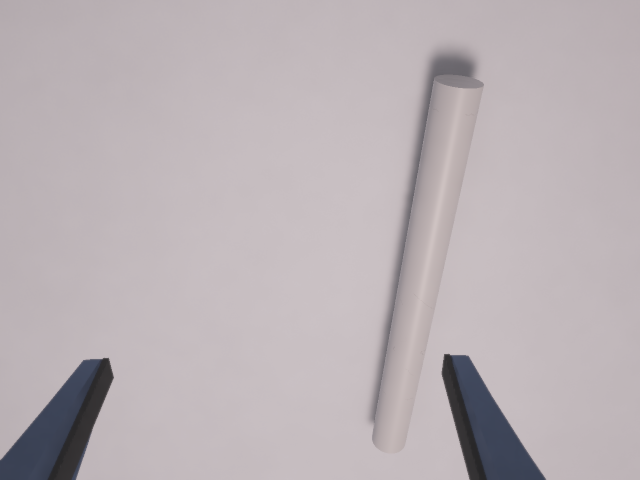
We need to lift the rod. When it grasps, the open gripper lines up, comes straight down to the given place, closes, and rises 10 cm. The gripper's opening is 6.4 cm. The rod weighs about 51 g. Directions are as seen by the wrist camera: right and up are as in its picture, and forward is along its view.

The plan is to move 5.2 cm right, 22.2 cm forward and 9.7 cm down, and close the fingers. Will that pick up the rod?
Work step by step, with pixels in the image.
Open fingertips: (340, 451) and (450, 449)
Their height above the table: 0.6 cm
Way in: clear.
Between the pads: nothing. They close 1.0 cm to the side of it.
Answer: No.
